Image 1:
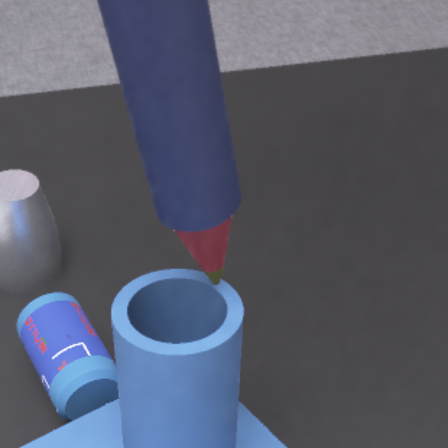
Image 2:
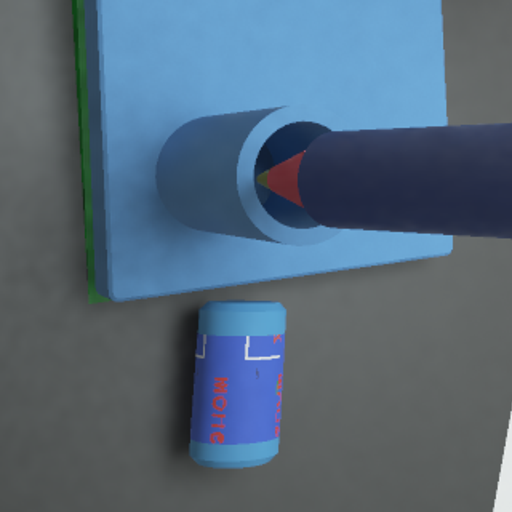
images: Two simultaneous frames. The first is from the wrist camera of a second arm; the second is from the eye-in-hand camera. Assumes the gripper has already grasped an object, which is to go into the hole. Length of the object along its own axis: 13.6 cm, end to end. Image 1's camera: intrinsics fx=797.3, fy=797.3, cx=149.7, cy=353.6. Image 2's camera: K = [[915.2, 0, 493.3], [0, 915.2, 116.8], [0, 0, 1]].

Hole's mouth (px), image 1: (177, 309)
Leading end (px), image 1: (216, 282)
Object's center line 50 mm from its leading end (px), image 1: (174, 93)
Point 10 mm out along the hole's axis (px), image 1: (176, 274)
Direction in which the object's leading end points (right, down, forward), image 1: [0.22, 0.62, 0.75]
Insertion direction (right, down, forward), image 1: [0.04, 0.72, 0.69]
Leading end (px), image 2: (260, 179)
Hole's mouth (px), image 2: (305, 174)
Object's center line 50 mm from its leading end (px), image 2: (436, 180)
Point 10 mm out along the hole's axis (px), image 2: (326, 175)
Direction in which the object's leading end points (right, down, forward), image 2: [-0.76, 0.04, 0.65]
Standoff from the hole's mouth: 2.6 mm
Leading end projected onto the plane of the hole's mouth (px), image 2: (255, 178)
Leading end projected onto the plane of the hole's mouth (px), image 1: (216, 291)
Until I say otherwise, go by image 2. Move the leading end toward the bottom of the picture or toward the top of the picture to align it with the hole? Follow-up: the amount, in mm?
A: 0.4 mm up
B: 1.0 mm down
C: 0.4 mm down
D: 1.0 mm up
D
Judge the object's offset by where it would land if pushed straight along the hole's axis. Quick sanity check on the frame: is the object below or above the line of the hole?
Below
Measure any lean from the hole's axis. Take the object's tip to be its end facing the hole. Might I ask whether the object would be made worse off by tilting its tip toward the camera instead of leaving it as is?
Yes
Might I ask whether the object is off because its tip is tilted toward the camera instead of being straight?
Yes
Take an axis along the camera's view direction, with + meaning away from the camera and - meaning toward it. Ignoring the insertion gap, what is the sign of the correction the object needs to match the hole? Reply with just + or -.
+
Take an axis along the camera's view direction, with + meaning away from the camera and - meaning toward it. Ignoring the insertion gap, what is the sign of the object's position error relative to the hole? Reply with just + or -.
-
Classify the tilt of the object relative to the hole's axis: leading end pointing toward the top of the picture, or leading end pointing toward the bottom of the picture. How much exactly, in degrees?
Down, 0.5°
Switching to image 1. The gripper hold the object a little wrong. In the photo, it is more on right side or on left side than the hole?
Right side
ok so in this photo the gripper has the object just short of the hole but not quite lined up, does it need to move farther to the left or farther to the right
farther to the left
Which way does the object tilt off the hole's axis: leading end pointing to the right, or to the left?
Right
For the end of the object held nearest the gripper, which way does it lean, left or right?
left
